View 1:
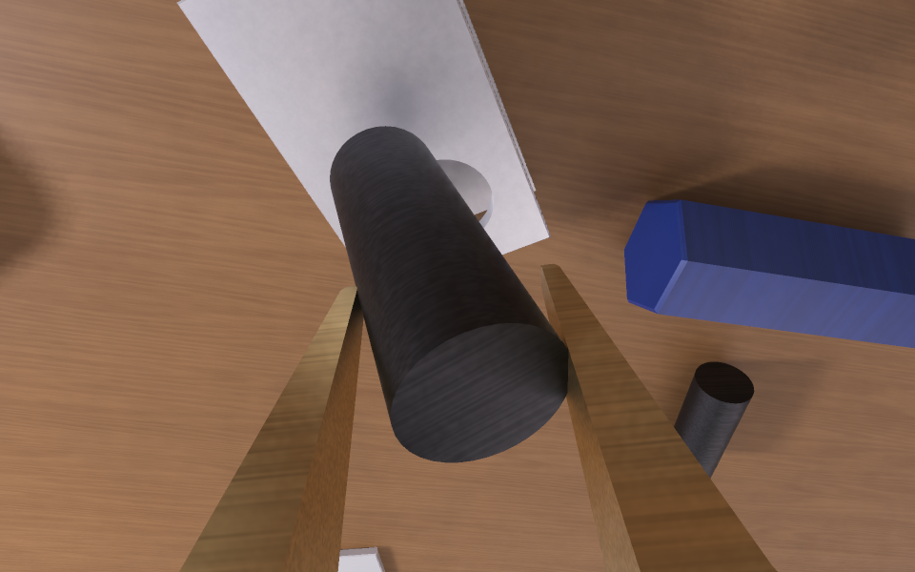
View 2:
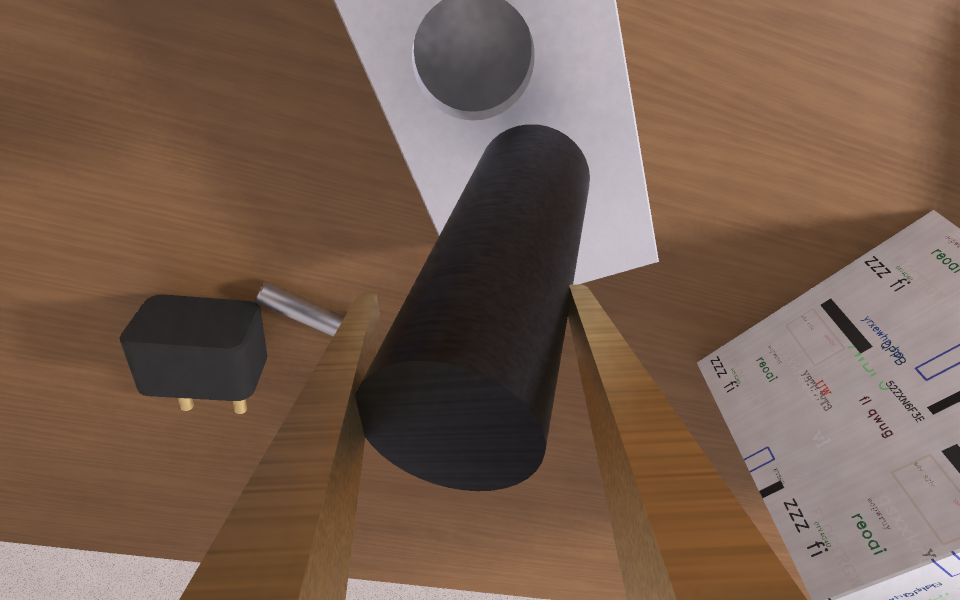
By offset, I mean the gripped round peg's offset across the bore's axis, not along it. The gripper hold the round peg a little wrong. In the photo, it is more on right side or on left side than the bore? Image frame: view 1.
Left side

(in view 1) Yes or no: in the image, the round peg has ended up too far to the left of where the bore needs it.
Yes

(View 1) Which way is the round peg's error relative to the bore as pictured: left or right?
Left

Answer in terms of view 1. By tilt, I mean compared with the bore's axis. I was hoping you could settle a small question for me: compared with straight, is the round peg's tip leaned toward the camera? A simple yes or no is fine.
No

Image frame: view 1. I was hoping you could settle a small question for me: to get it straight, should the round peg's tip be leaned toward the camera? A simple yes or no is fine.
Yes

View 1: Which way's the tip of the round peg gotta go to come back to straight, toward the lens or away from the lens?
Toward

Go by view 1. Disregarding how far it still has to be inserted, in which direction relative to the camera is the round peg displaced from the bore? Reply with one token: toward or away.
toward

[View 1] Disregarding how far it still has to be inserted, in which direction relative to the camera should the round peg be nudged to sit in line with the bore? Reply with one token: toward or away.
away

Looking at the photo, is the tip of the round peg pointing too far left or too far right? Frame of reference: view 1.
It's pointing too far left.
